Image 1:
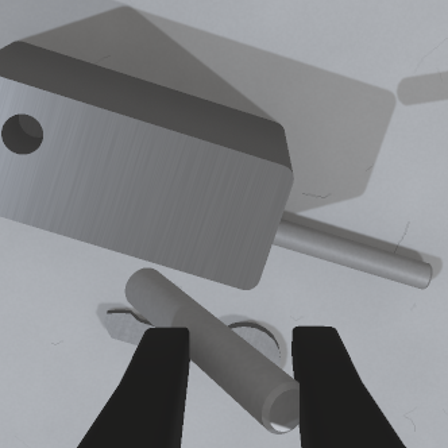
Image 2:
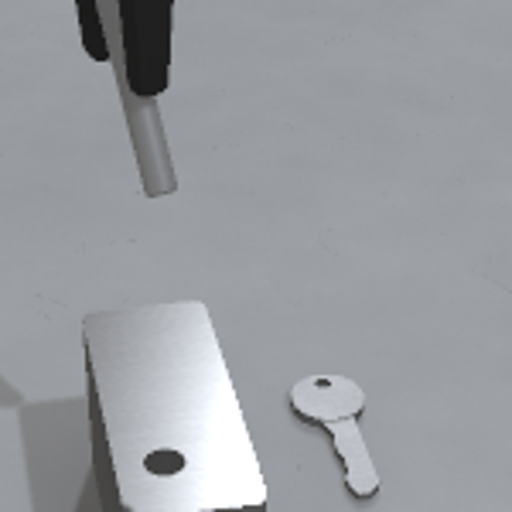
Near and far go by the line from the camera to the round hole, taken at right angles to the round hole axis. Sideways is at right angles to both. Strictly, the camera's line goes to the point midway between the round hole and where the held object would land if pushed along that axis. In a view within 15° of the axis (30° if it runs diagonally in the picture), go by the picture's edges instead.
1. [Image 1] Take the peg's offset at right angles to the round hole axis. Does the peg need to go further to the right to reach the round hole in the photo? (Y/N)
N

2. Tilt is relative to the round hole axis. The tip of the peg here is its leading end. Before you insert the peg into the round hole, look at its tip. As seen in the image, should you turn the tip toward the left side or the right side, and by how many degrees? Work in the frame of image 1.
The right side, 25 degrees

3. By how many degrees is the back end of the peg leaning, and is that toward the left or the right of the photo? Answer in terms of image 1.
25°, toward the right.
